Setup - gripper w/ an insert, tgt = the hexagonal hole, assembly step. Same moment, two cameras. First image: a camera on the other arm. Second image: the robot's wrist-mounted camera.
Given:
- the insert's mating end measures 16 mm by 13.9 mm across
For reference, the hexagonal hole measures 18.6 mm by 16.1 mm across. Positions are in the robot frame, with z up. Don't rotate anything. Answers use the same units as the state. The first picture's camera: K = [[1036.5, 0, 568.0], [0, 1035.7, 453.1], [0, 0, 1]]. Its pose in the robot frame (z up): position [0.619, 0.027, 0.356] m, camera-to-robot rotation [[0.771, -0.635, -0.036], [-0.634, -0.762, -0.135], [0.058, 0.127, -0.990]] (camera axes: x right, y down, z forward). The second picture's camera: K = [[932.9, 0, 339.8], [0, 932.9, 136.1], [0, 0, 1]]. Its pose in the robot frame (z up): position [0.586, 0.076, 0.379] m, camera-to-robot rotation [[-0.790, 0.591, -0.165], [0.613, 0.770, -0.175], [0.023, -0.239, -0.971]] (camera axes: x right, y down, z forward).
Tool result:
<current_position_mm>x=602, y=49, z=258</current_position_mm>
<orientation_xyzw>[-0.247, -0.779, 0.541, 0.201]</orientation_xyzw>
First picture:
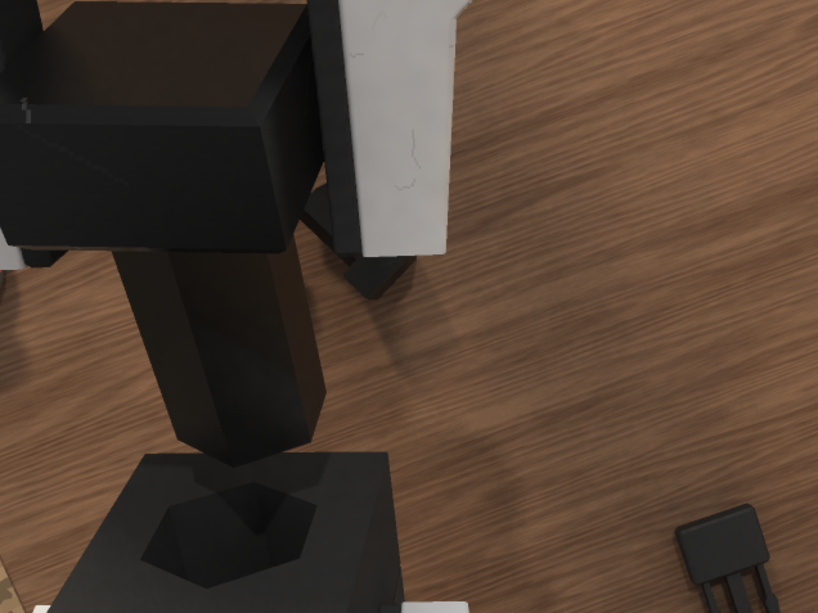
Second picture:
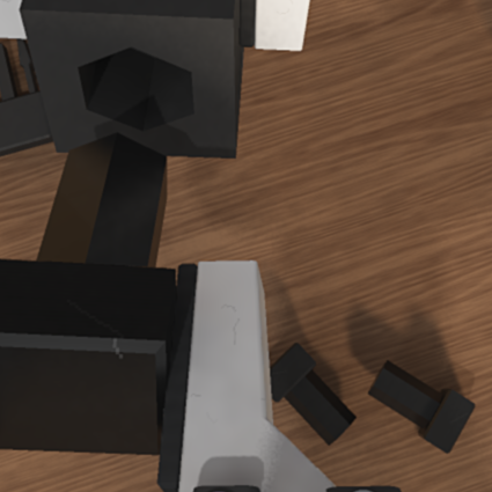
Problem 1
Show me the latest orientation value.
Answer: [-0.247, -0.779, 0.541, 0.201]
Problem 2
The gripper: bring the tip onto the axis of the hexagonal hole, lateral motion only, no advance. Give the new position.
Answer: x=598, y=48, z=265
